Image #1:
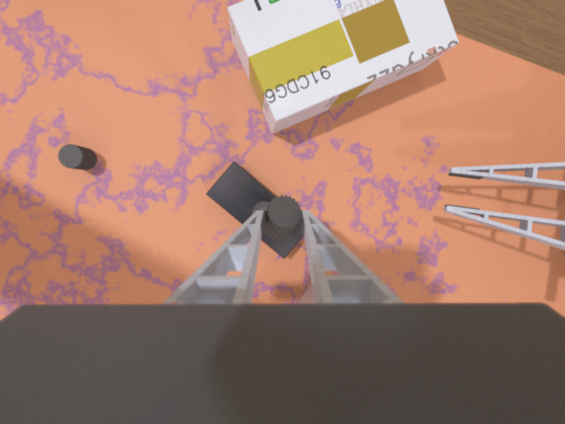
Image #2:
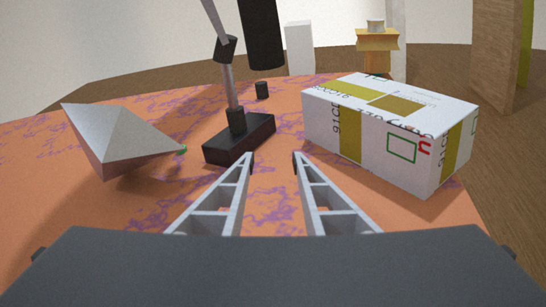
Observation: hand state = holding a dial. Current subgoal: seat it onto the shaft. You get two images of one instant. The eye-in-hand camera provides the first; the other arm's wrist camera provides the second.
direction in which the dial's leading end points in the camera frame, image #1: [-0.21, 0.32, 0.92]
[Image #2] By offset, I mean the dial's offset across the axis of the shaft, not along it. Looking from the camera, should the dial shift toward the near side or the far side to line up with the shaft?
Far side
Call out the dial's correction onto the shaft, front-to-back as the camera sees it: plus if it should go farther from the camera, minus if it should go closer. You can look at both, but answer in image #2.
+4.6 mm
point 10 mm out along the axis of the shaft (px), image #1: (267, 221)
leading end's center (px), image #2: (222, 60)
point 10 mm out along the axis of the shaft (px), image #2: (223, 50)
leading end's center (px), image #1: (276, 224)
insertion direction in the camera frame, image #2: [0.13, 0.86, 0.49]
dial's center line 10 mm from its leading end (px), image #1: (280, 218)
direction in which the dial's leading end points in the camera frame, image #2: [-0.27, 0.80, 0.53]
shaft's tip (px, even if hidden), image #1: (266, 219)
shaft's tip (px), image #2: (225, 63)
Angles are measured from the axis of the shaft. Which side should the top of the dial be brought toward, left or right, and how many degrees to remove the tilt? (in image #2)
Left, 22°
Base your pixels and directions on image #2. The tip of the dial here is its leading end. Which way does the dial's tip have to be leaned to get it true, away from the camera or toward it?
Toward
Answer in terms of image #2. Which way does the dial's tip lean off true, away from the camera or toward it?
Away
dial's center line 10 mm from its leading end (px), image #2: (224, 48)
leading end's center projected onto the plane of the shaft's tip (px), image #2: (222, 64)
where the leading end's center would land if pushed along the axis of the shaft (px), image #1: (275, 223)
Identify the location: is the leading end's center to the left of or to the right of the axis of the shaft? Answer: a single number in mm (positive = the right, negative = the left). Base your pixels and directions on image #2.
-2.1
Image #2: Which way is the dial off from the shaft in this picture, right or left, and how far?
Left, 2.1 mm
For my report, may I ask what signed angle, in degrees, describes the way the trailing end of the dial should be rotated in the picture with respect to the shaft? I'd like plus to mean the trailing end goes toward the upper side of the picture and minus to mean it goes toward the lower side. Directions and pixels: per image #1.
-22°
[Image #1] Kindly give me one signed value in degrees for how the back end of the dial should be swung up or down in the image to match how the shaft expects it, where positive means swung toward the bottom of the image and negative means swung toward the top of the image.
+22°
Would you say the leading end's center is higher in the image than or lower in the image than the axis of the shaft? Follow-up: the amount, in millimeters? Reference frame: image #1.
2.1 mm lower
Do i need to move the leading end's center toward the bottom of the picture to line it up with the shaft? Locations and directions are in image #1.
no
